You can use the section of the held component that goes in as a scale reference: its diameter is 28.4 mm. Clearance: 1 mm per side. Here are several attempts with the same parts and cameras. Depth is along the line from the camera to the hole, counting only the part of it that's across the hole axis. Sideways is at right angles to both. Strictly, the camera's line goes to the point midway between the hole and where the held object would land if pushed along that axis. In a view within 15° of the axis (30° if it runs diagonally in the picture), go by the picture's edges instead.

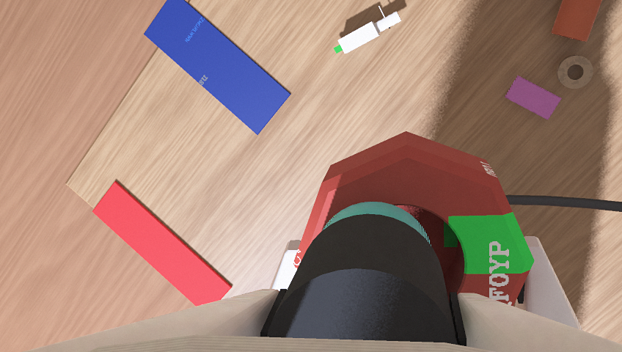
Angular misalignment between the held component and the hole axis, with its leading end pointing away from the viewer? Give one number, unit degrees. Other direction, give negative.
3

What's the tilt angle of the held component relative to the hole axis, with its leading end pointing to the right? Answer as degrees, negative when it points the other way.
0
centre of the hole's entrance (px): [401, 265]
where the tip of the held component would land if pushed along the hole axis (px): [373, 255]

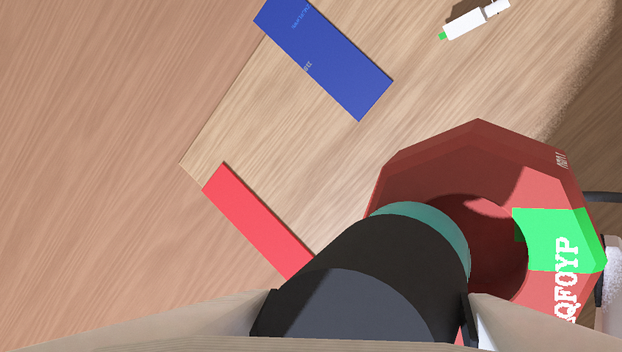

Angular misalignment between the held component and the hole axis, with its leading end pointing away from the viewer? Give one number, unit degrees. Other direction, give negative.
2

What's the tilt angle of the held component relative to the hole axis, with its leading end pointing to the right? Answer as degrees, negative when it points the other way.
2
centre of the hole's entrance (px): [461, 256]
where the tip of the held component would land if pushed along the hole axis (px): [412, 255]

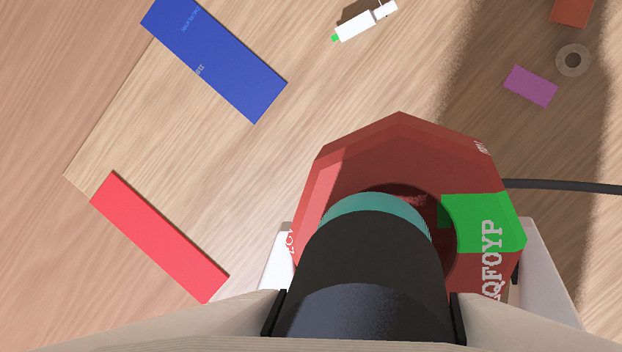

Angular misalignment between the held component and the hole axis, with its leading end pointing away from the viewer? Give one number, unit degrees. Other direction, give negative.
-1

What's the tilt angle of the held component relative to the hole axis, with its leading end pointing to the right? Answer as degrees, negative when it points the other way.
-1
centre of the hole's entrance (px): [394, 244]
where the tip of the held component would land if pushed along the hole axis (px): [372, 245]

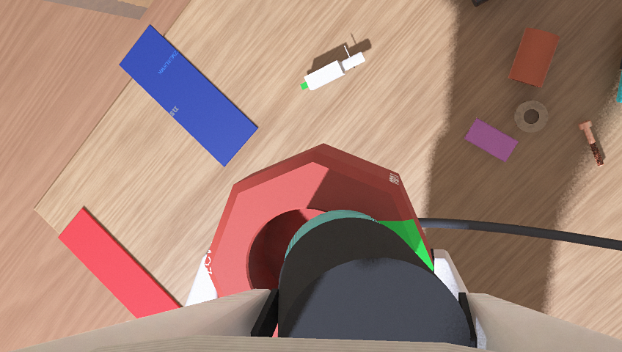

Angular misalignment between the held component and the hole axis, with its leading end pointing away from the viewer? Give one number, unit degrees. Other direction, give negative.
6

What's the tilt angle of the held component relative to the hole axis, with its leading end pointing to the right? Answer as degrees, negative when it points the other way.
-9
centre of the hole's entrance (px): [306, 268]
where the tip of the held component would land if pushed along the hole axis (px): [342, 262]

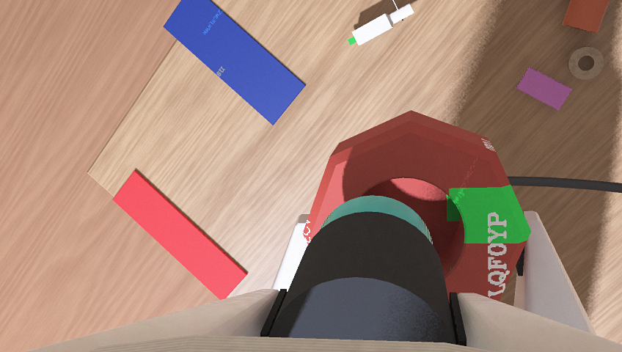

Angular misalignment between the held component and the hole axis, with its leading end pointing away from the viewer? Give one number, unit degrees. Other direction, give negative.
0

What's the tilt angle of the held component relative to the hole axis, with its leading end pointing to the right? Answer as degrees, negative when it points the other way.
-2
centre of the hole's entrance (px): [404, 235]
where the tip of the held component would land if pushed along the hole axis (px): [377, 235]

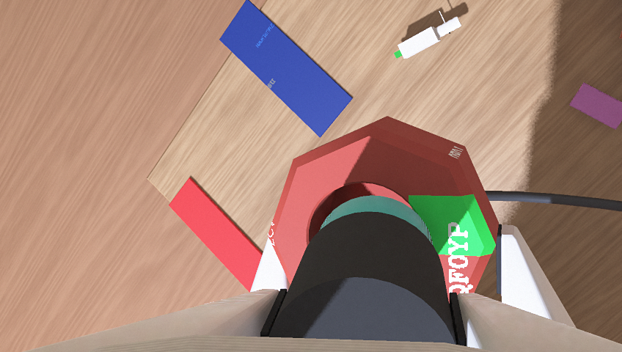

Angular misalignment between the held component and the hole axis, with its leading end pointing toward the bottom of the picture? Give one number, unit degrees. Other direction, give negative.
-2

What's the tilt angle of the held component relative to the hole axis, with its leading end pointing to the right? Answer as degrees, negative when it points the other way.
-10
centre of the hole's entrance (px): [364, 241]
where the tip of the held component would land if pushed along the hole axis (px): [378, 244]

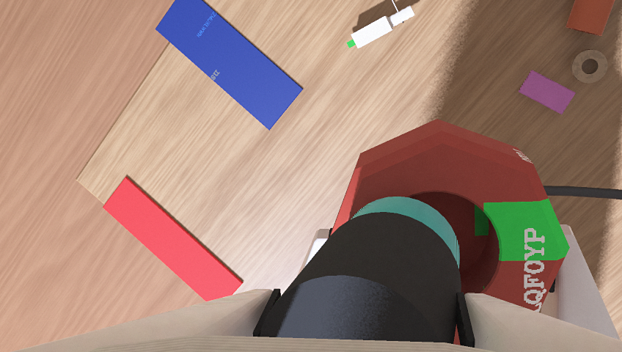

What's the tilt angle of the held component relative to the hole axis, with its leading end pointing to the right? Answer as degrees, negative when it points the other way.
8
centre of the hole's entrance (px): [435, 252]
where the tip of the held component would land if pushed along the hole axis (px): [400, 248]

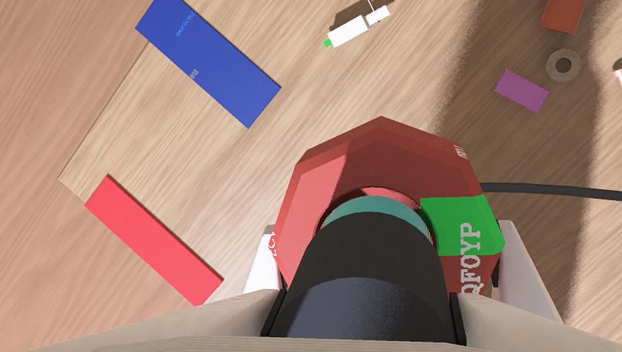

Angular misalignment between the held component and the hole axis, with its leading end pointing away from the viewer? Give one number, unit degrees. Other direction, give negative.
0

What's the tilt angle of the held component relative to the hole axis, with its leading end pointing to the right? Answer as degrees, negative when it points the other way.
0
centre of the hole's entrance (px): [374, 247]
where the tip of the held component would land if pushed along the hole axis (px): [374, 247]
